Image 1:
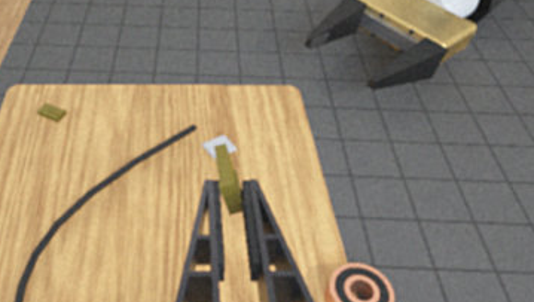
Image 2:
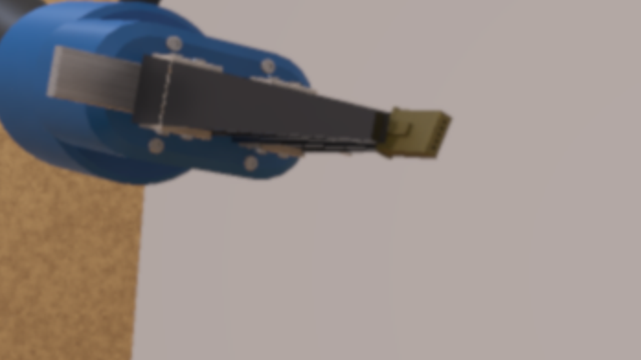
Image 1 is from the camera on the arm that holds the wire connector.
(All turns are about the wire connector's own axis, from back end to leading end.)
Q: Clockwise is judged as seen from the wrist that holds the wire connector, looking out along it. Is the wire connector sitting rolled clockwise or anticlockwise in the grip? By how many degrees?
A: 17 degrees anticlockwise
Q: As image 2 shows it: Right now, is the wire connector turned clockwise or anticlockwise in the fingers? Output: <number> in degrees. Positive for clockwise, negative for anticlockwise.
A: 17
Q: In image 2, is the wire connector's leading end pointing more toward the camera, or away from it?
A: Toward
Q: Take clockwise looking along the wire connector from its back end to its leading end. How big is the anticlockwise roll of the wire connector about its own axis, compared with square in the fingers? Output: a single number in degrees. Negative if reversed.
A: 17
